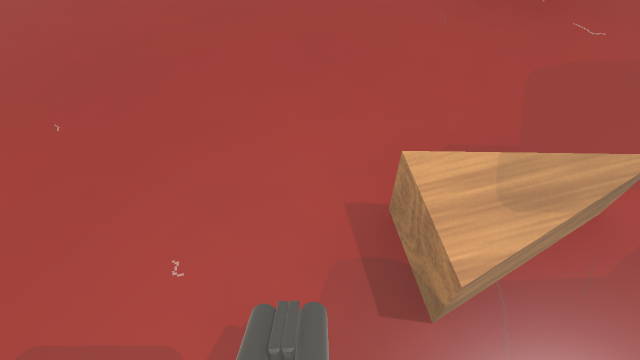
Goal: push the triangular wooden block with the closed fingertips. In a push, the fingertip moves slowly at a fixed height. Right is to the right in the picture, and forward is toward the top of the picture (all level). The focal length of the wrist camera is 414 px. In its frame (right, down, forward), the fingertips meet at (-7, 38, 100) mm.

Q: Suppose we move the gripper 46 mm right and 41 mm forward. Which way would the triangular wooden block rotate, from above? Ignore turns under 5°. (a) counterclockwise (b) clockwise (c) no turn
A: b

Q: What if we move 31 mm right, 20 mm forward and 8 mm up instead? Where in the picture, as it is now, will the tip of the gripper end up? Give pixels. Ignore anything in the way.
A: (414, 243)

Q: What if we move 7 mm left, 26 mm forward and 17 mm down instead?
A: (277, 259)

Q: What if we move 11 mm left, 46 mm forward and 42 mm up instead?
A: (228, 72)
